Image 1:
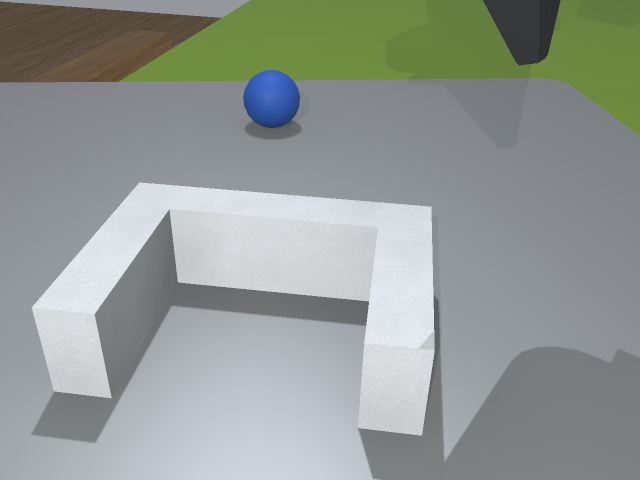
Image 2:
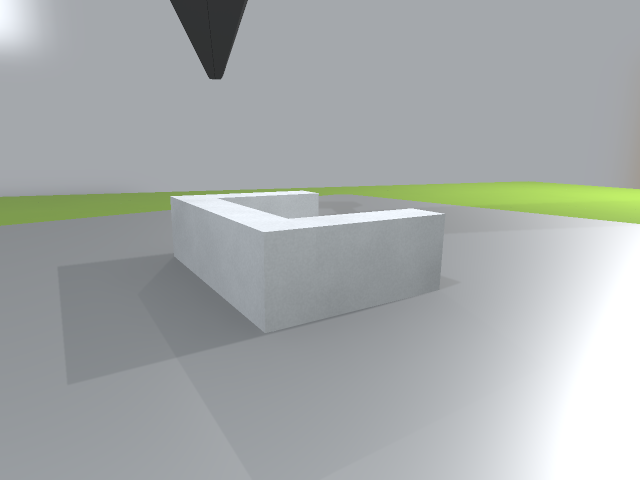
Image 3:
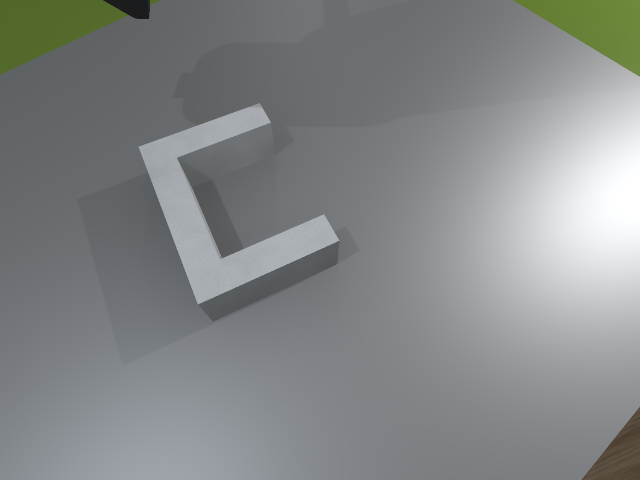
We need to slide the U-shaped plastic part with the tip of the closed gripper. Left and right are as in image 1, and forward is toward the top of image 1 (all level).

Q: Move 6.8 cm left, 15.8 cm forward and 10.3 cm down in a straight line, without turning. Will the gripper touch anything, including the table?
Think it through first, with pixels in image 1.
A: Path of the gripper's tip: (532, 61) to (290, 164)
Height above the table: 9.0 cm to -1.2 cm
After 17.6 cm, a finger hits the table at (301, 158).
Answer: Yes
